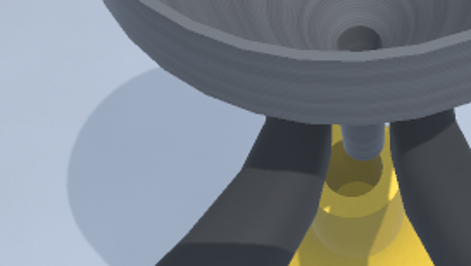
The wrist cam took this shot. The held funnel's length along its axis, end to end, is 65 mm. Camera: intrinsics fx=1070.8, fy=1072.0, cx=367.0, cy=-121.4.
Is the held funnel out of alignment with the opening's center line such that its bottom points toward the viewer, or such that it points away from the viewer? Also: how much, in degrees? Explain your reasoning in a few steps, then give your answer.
If it were straight, the held funnel would be seen about 22° from end-on
It's seen about 26° from end-on
Its top leans 26 - 22 = 4° away from the viewer, so its bottom points toward the viewer
=> 4° toward
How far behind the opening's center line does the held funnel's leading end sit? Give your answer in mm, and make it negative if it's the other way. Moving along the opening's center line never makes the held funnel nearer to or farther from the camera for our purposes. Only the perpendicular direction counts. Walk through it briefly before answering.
Bottom at x=363, y=141, opening at x=352, y=167
Gap along the axis ≈ 9.2 mm
Pushed straight in, it lands at x=365, y=167
Its miss has a component of 1.4 px toward the viewer
Scale that way ≈ 6.89 px/mm
Offset = 1.4 / 6.89 = 0.2 mm
=> -0.2
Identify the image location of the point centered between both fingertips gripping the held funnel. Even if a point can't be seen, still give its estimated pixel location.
x=360, y=58
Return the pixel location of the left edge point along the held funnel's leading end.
x=343, y=143
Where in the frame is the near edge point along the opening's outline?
x=355, y=196
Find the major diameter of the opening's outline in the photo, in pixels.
61
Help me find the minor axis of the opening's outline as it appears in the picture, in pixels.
58
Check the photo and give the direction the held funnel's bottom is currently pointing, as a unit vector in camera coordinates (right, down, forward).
[0.02, 0.64, 0.77]
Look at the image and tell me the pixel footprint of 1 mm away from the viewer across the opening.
6.9
